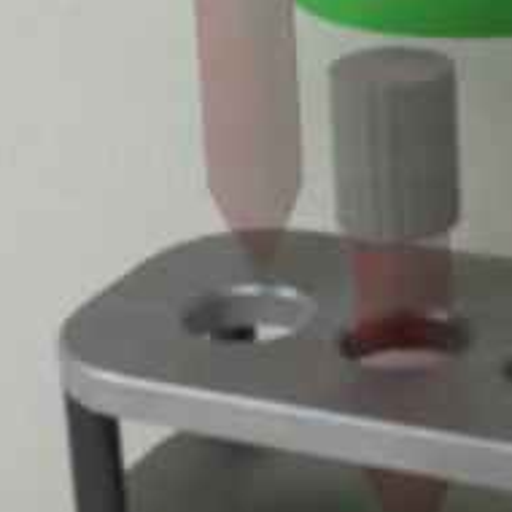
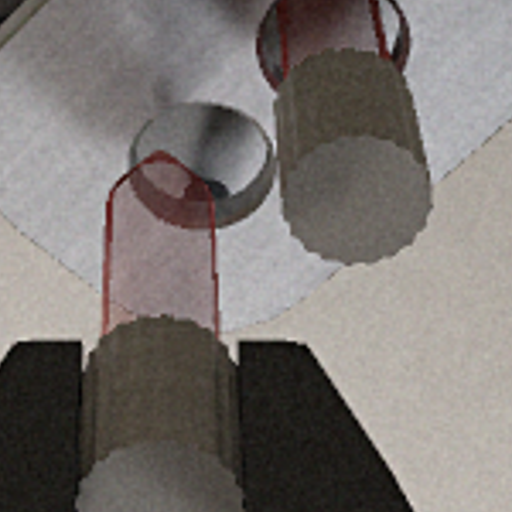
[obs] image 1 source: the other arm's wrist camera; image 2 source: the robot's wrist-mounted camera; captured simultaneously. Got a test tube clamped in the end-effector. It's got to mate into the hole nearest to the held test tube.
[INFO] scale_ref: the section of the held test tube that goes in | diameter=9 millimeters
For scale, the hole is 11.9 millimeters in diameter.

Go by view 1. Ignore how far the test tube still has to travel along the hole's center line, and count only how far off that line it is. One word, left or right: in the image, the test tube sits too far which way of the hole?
right
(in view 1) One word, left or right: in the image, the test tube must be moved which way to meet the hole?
left
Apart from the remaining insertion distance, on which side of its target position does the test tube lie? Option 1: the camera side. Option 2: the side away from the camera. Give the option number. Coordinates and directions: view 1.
2
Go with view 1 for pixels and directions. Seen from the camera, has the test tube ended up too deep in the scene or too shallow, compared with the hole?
Too deep
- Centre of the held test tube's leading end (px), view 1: [260, 261]
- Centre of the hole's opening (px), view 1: [246, 312]
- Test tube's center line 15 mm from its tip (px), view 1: [250, 113]
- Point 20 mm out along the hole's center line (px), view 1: [233, 112]
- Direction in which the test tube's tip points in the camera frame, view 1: [0.04, 0.95, 0.32]
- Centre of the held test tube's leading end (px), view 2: [160, 161]
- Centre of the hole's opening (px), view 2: [201, 166]
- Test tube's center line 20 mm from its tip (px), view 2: [160, 288]
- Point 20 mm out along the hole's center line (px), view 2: [204, 291]
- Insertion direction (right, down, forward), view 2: [0.02, -0.47, 0.88]
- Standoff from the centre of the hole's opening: 3 mm
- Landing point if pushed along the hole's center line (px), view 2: [160, 142]
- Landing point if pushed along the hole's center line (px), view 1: [262, 294]
